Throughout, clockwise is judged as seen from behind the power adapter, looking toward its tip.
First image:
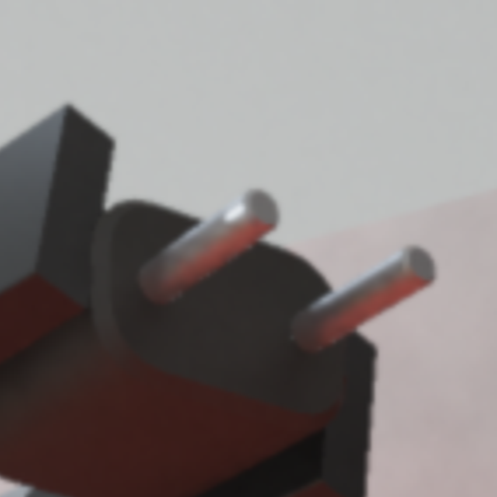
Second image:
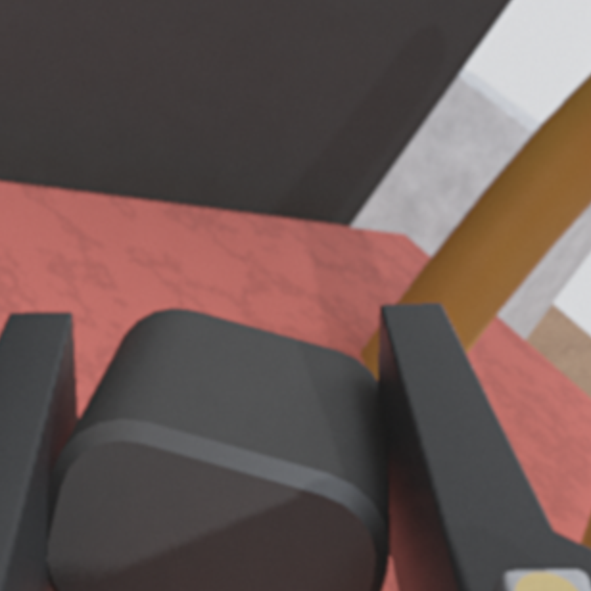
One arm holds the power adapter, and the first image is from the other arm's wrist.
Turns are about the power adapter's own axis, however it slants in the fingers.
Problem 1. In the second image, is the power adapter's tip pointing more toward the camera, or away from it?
away
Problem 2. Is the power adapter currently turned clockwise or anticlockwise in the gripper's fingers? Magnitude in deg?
14° clockwise
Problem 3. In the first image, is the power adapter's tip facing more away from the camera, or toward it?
toward
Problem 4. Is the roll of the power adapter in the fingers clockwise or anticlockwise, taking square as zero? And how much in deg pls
14° clockwise
